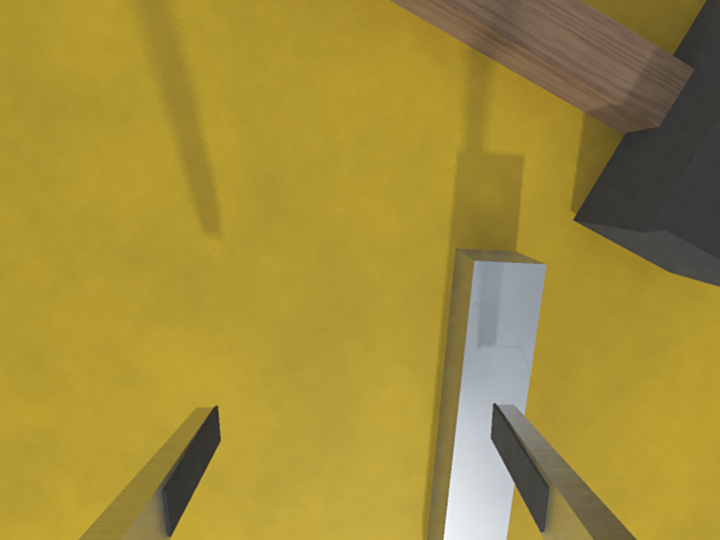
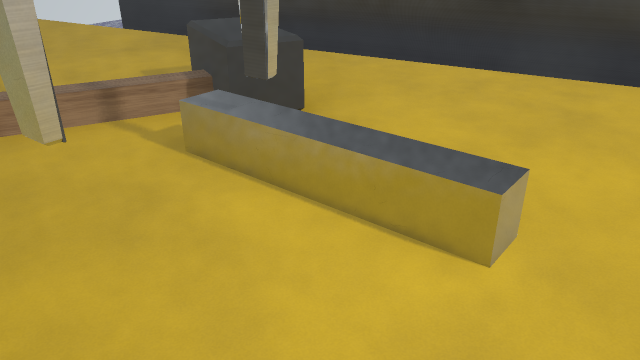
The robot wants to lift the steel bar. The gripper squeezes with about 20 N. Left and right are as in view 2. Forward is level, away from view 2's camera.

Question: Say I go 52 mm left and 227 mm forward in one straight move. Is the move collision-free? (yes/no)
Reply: no
